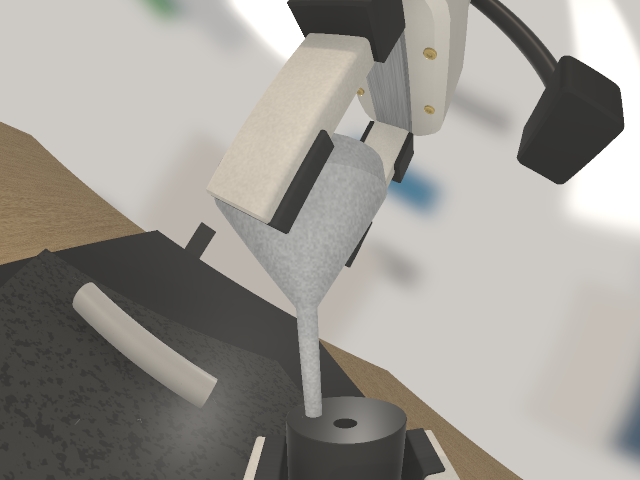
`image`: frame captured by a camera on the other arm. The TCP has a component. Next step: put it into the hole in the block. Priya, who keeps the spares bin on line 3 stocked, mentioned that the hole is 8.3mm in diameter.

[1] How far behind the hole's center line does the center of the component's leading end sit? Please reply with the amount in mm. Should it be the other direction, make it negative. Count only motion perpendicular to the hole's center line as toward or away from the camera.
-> 2.8
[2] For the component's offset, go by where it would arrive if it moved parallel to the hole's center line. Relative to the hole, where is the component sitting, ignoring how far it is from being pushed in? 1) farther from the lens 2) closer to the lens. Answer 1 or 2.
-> 1
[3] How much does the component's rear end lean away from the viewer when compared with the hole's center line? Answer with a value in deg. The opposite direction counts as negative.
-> 0
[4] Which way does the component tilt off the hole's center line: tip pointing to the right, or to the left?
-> right
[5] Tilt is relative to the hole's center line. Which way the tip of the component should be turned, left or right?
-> It should be turned to the left.
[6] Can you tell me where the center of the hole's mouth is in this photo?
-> [345, 423]
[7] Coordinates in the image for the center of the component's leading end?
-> [313, 414]
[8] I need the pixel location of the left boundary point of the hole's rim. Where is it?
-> [333, 423]
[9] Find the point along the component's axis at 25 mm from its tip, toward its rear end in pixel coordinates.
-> [309, 347]
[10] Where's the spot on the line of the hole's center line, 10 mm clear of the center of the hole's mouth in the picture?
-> [345, 397]
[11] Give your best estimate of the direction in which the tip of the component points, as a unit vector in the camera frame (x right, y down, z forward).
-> [0.06, 0.98, -0.21]
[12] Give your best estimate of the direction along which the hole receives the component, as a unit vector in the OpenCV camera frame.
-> [0.00, 0.98, -0.22]
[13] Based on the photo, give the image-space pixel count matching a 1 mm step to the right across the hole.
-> 3.0
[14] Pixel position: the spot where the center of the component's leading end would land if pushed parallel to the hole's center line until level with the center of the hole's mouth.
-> [313, 420]
